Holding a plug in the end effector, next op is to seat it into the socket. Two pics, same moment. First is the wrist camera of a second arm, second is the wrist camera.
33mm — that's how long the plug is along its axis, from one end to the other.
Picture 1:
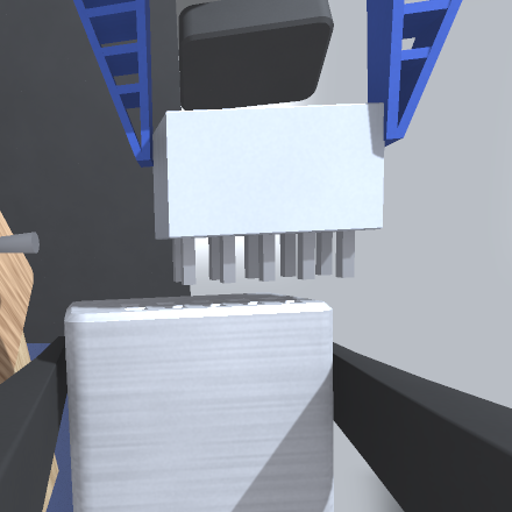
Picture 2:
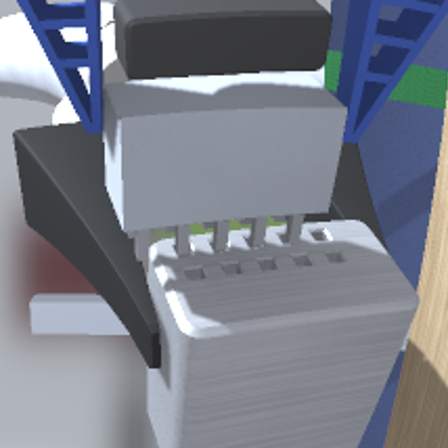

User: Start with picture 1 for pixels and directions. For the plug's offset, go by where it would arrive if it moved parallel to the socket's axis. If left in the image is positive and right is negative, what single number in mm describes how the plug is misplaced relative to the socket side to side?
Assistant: -10.6 mm

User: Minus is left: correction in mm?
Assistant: -10.6 mm

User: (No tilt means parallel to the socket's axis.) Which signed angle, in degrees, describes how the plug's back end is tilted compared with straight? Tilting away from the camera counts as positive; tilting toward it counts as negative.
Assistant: -2°

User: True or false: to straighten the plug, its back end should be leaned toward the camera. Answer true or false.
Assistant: false
